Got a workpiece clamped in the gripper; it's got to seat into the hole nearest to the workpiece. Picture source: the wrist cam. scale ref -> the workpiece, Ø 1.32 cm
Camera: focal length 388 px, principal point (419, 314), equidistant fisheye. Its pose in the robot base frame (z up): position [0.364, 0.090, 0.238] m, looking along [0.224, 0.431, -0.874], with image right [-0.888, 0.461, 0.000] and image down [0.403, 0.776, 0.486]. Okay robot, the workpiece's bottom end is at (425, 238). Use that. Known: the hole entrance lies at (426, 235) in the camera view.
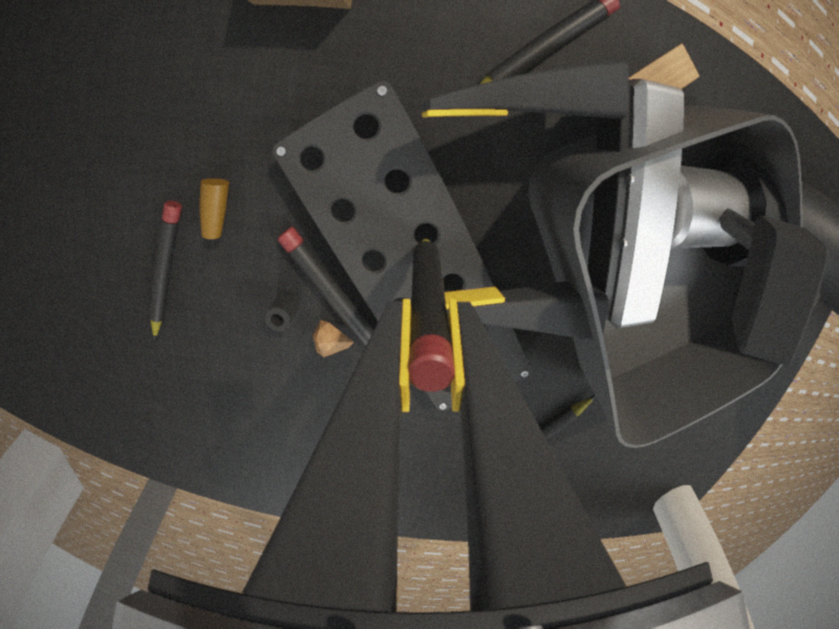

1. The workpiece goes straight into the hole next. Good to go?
Yes. It's lined up and straight, so slide it straight in.
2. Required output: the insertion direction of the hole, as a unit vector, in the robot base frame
[0.00, 0.00, -1.00]
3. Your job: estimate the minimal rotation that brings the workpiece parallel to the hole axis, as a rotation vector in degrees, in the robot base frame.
[0, 0, 0]
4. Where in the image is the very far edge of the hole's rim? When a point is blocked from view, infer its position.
(426, 246)
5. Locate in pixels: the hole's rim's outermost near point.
(425, 223)
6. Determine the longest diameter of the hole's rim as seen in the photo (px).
24 px
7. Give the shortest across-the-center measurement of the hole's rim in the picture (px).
23 px
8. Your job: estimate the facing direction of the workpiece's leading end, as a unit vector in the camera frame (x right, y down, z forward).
[0.00, -0.48, 0.88]
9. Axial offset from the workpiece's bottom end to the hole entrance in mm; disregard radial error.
7 mm
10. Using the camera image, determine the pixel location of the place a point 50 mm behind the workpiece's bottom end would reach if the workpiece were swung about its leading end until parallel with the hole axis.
(427, 273)
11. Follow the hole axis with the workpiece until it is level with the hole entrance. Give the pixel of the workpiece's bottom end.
(425, 235)
